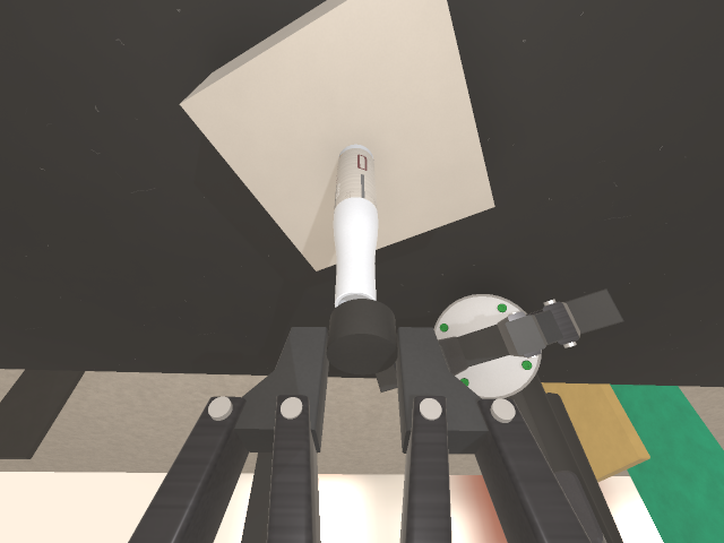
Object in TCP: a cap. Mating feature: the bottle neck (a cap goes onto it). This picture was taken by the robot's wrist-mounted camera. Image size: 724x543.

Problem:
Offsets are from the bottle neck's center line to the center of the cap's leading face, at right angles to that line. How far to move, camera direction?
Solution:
2.2 mm away from the camera.
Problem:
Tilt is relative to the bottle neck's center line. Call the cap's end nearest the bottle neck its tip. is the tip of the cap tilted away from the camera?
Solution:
yes
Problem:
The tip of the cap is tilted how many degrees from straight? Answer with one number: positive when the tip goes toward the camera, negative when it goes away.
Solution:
-3°
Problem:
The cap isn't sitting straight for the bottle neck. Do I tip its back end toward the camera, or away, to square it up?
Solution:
Away
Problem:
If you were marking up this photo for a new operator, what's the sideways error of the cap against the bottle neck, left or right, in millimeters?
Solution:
Right, 2.1 mm
